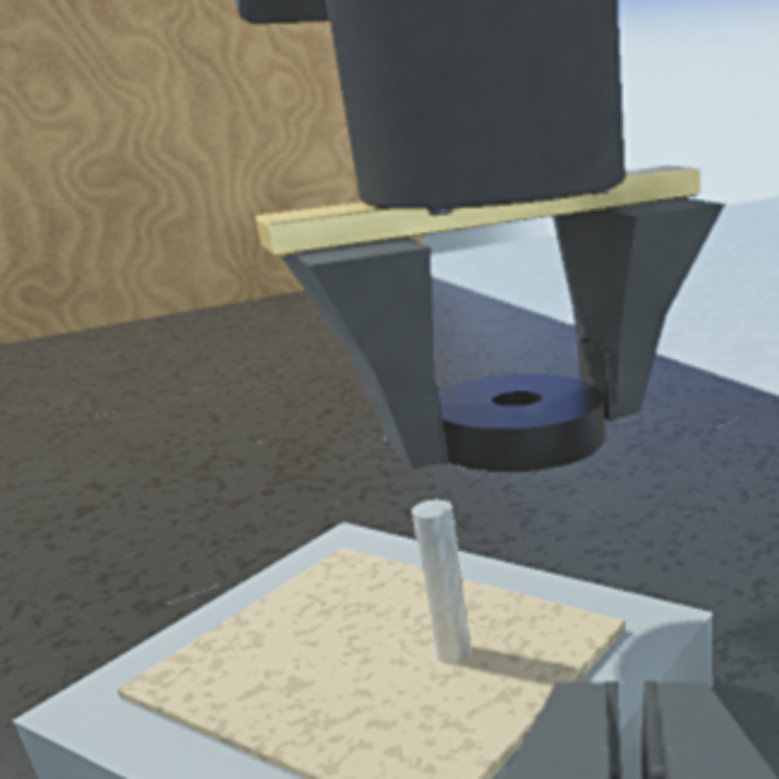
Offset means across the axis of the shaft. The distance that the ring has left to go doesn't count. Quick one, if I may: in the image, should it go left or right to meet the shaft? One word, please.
left
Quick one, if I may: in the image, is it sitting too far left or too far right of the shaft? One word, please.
right
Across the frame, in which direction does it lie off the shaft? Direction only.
right
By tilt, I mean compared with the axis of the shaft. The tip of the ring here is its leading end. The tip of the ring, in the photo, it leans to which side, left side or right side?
left
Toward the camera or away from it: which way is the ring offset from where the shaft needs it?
Away
